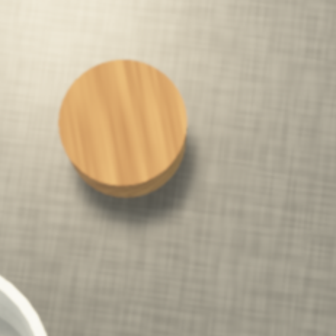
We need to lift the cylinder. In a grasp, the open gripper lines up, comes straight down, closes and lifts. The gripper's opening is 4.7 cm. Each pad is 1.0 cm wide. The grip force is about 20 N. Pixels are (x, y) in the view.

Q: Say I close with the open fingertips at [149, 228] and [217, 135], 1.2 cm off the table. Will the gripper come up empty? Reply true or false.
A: true
